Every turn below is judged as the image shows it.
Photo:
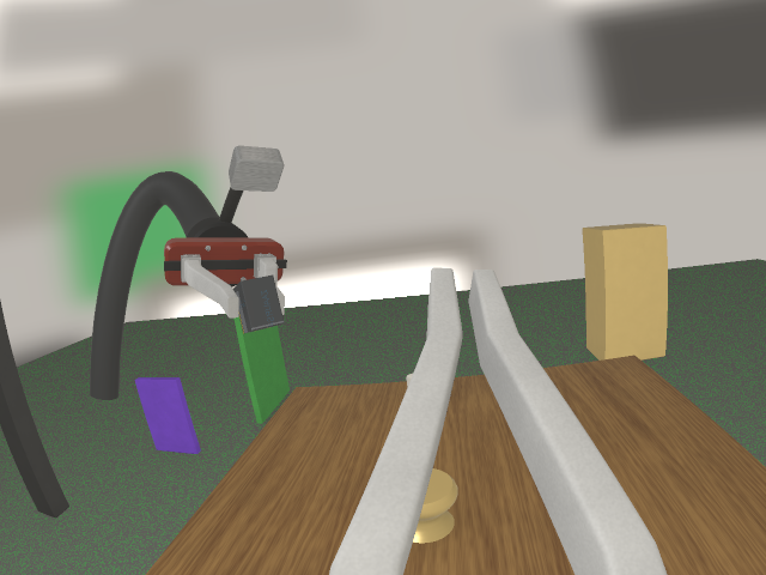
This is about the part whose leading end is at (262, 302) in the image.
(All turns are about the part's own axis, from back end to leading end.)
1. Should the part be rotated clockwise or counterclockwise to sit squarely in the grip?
clockwise
